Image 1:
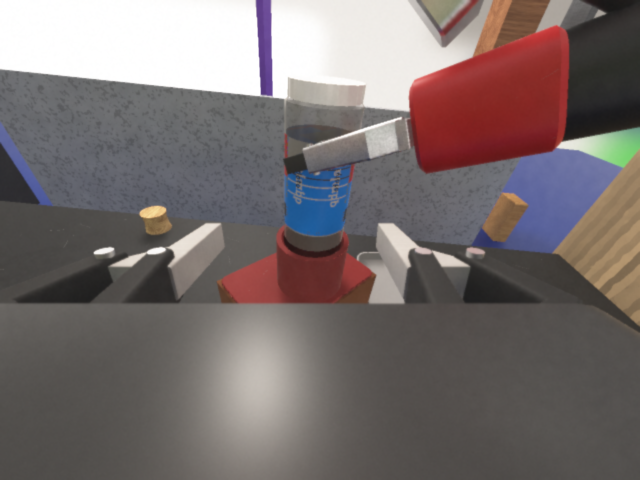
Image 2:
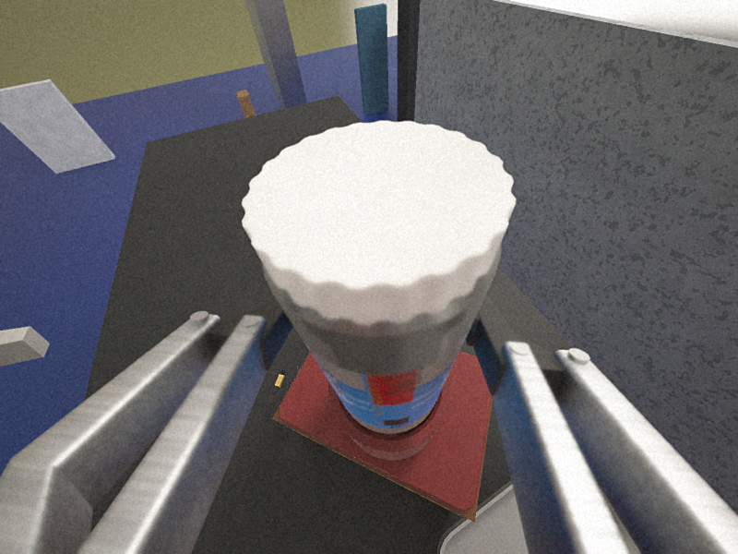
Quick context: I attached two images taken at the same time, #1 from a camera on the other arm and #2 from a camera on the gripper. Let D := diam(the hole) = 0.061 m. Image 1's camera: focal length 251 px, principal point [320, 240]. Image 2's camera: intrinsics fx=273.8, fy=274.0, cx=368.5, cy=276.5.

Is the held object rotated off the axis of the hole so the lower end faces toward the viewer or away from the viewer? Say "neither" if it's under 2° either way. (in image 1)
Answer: neither
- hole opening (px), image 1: [312, 237]
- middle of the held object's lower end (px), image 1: [313, 234]
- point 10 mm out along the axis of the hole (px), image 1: [313, 229]
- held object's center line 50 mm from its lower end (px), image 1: [317, 189]
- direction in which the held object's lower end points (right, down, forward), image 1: [-0.09, 0.80, 0.60]
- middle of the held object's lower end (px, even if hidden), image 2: [388, 378]
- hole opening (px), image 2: [388, 379]
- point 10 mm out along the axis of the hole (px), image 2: [388, 374]
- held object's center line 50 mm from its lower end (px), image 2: [385, 344]
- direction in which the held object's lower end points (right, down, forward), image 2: [0.08, 0.61, 0.79]
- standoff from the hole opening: 3.7 mm
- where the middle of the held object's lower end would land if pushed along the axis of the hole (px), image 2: [388, 380]
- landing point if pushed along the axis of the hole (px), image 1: [313, 237]
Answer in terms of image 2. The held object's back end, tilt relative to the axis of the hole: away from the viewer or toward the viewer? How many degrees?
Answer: 0.0°
